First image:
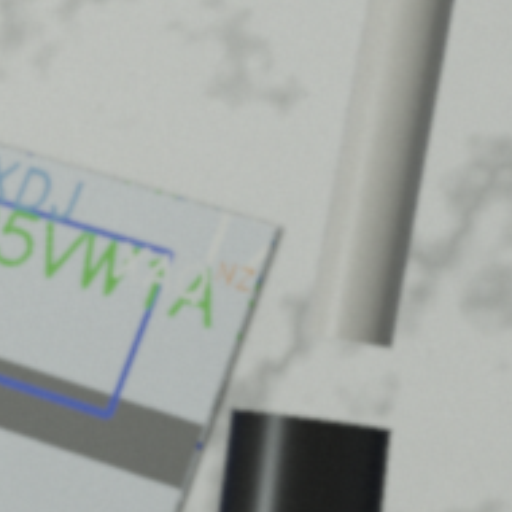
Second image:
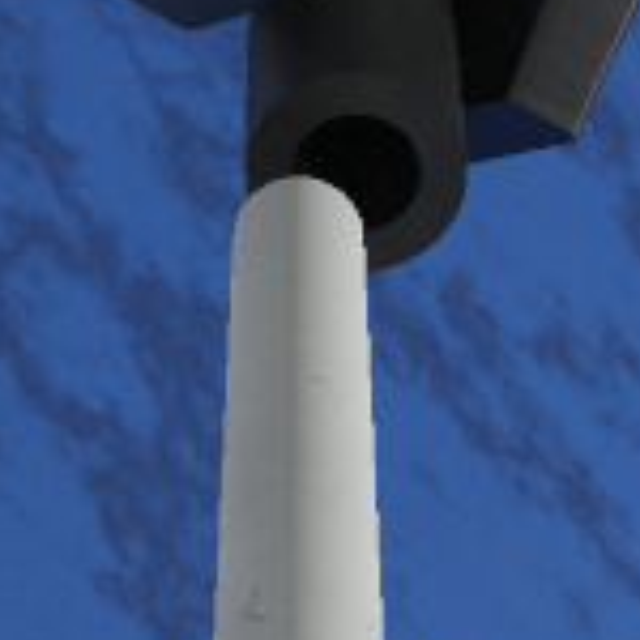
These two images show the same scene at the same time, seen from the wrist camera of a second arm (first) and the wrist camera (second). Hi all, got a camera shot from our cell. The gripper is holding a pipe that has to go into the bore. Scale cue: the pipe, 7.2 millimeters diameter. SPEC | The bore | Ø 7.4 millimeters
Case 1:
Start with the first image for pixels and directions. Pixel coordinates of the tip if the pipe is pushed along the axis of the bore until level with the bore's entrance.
(339, 423)
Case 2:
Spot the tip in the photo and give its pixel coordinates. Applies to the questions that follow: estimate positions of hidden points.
(348, 339)
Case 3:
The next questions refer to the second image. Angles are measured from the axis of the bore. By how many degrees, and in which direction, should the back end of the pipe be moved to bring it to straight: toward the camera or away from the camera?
7°, away from the camera
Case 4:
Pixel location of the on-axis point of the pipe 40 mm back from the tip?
(298, 550)
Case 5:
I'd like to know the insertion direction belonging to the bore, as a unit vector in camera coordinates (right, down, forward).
[0.00, -0.37, 0.93]
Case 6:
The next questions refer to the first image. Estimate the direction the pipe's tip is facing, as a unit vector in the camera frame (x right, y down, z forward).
[-0.19, 0.97, -0.15]
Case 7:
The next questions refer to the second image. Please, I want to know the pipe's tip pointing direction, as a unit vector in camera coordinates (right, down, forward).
[0.00, -0.25, 0.97]
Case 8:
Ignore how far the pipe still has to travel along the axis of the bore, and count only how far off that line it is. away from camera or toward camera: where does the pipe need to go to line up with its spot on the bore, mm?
toward camera, 0.6 mm
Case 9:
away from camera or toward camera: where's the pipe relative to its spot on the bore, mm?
away from camera, 0.6 mm
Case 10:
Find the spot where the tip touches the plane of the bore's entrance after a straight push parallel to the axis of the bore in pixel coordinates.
(298, 184)
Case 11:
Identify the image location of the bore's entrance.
(356, 173)
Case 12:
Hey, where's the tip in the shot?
(298, 238)
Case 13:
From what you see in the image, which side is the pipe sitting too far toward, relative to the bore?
The left
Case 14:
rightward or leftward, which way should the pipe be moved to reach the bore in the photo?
rightward
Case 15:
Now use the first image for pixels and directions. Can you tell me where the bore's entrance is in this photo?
(311, 419)
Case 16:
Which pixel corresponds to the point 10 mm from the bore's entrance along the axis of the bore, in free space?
(326, 290)
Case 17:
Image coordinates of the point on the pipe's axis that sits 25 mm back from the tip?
(404, 37)
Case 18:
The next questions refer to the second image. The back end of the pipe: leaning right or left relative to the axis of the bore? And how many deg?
0°
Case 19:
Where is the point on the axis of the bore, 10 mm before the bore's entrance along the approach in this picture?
(358, 255)
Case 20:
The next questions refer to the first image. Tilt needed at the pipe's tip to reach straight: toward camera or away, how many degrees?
Toward, 6°
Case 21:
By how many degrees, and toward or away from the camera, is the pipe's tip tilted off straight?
6 degrees, away from the camera.
